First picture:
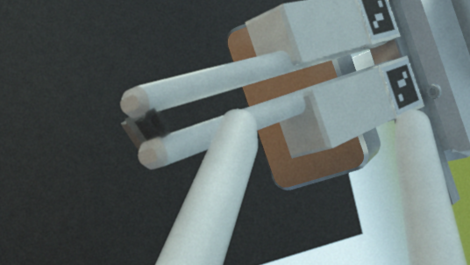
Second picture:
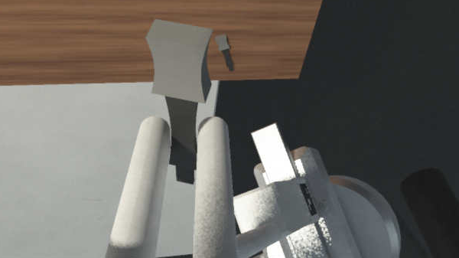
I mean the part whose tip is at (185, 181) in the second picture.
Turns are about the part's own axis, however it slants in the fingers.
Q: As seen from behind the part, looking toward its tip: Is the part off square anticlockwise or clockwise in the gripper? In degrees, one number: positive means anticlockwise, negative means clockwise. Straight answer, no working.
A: -14
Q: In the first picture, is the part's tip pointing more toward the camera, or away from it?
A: Toward
